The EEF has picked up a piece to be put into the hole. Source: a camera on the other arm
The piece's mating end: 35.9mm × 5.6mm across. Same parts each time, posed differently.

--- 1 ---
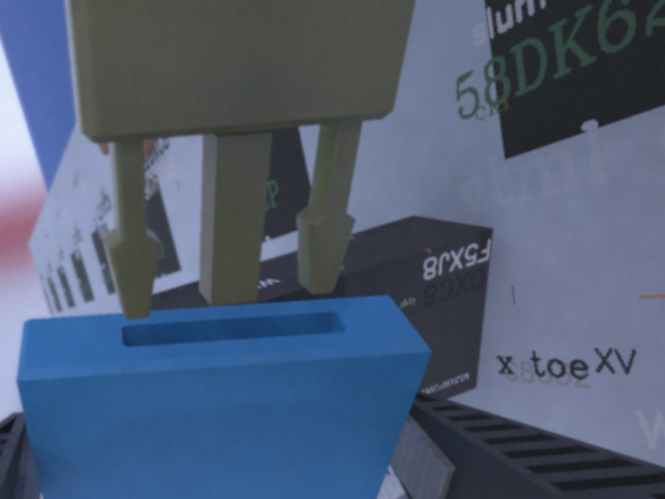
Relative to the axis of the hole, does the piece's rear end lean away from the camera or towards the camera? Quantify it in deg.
Away, 5.0°
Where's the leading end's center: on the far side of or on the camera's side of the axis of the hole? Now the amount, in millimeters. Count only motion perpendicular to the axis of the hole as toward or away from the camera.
Camera's side, 4.2 mm

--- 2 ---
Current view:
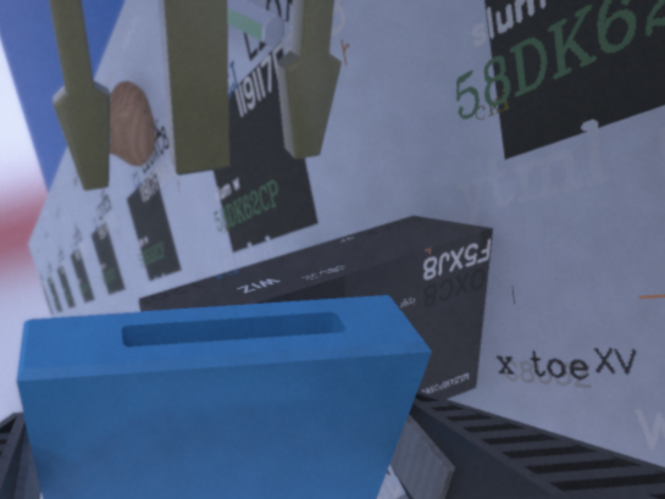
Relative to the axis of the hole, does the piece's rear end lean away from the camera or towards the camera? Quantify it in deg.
Towards, 0.7°
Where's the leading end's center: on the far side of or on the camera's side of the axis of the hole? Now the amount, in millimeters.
Far side, 0.6 mm

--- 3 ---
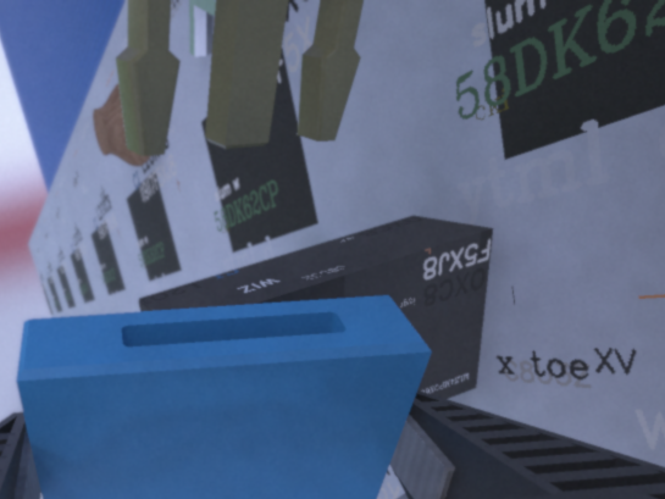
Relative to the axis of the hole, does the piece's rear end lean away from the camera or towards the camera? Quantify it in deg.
Away, 5.5°
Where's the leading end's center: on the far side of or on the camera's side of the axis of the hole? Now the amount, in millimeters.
Far side, 7.7 mm

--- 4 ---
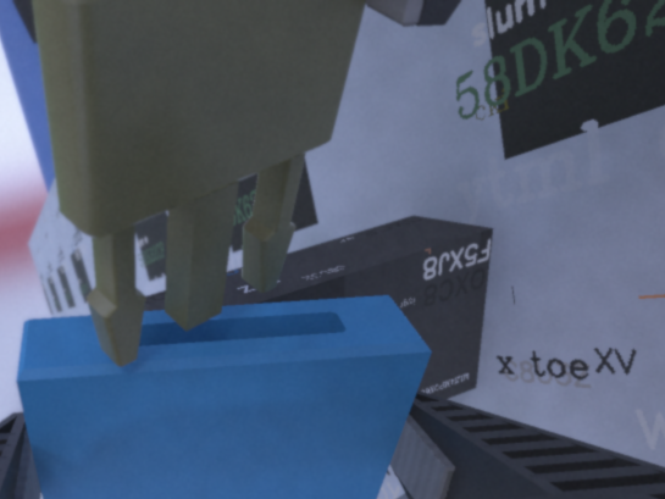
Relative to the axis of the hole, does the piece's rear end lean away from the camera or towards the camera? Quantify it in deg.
Towards, 9.8°
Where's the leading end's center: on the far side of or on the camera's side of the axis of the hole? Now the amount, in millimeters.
Camera's side, 1.3 mm

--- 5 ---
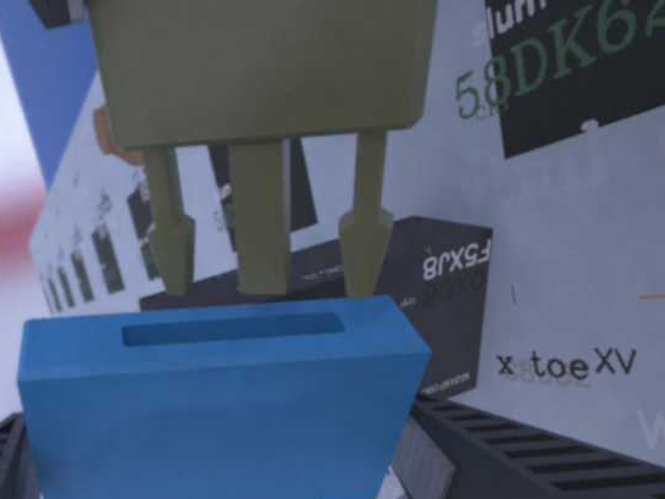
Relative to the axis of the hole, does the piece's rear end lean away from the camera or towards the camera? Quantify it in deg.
Towards, 1.8°
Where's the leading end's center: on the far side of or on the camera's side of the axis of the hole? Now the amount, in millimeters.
Far side, 3.1 mm

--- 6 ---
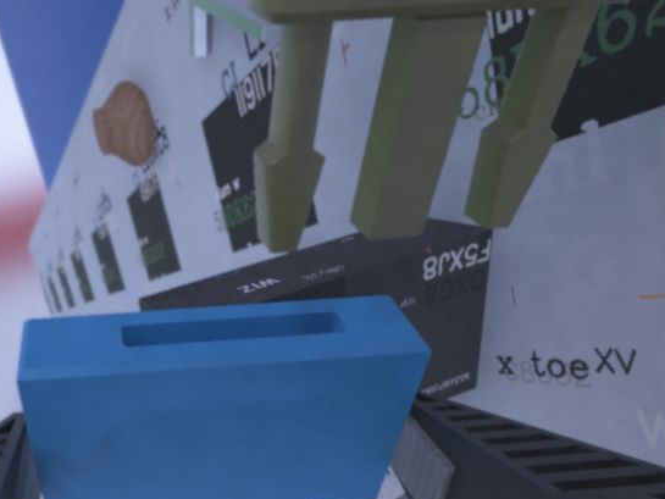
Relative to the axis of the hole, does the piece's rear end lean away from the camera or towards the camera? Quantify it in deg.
0.0°
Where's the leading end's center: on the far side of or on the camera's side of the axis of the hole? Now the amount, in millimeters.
Camera's side, 4.8 mm

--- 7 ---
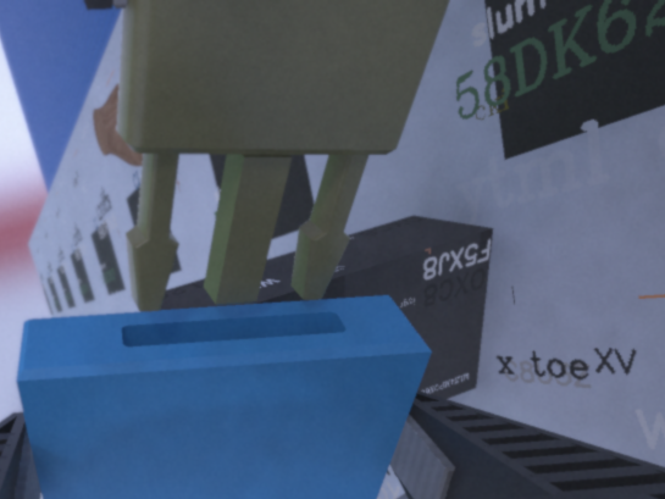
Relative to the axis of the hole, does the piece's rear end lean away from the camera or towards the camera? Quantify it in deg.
Away, 1.4°
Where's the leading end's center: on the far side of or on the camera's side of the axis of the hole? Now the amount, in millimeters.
Far side, 3.4 mm

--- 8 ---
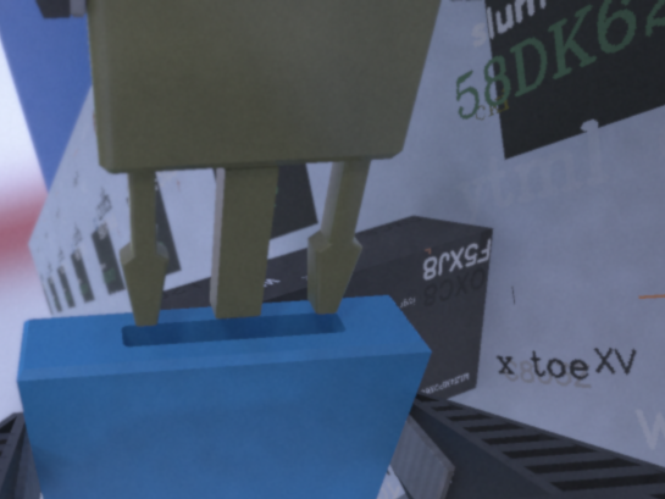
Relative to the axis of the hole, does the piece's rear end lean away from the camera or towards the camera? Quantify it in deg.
0.0°
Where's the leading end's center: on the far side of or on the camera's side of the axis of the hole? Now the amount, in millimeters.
0.0 mm
